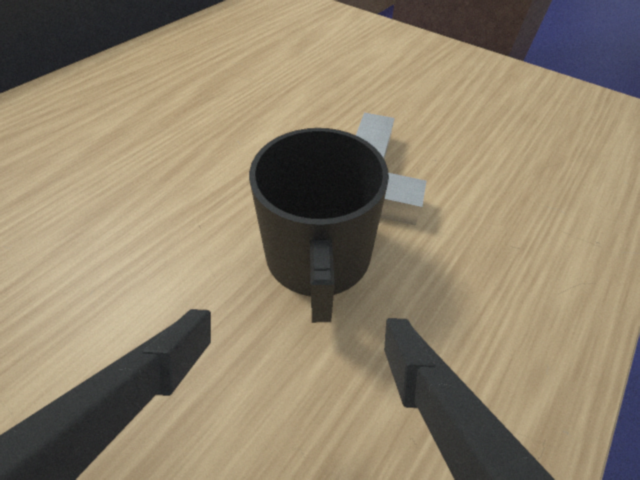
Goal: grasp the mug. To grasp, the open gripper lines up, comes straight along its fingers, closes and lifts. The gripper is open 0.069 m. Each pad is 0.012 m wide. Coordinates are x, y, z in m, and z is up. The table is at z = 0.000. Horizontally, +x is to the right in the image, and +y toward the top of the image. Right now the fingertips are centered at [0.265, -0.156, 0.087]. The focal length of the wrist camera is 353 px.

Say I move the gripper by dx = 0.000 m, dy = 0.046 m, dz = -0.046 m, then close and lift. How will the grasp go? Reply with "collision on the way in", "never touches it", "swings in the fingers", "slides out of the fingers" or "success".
success

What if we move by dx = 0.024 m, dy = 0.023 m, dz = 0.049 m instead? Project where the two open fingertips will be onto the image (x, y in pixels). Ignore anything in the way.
[263, 201] and [476, 210]

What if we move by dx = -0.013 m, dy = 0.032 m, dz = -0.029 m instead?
[211, 289] and [344, 295]
